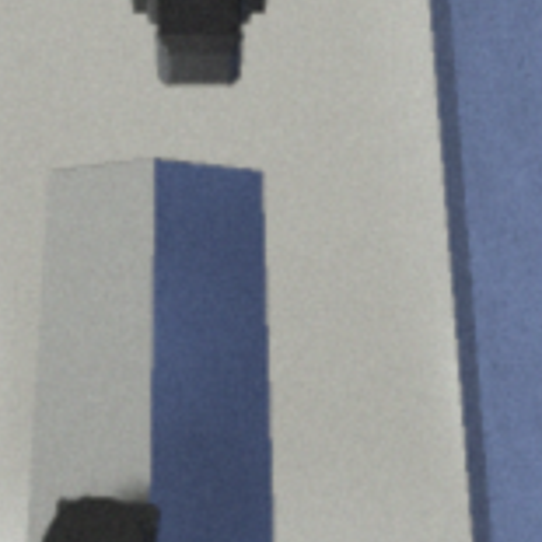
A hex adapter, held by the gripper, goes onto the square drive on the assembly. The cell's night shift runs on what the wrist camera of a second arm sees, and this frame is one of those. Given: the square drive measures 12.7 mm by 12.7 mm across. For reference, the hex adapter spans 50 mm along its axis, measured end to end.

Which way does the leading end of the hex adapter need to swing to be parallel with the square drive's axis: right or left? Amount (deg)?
Right, 0.6 degrees
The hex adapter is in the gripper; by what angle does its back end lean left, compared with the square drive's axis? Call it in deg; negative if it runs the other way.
-0.6
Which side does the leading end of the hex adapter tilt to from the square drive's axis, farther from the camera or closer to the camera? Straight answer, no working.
Closer
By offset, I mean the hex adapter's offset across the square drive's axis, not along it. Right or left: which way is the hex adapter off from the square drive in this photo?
It's off to the left.
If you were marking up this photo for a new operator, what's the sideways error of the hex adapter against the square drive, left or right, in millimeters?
Left, 6 mm
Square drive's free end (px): (199, 70)
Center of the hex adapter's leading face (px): (157, 180)
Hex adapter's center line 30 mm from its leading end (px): (154, 431)
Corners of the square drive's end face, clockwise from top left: (162, 50), (236, 50), (234, 88), (164, 88)
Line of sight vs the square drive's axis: 58.4 degrees
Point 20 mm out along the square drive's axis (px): (199, 199)
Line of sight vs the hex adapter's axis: 79.7 degrees
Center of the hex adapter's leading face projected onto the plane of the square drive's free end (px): (161, 69)
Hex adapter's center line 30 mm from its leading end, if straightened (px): (150, 425)
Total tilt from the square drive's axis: 14.7 degrees
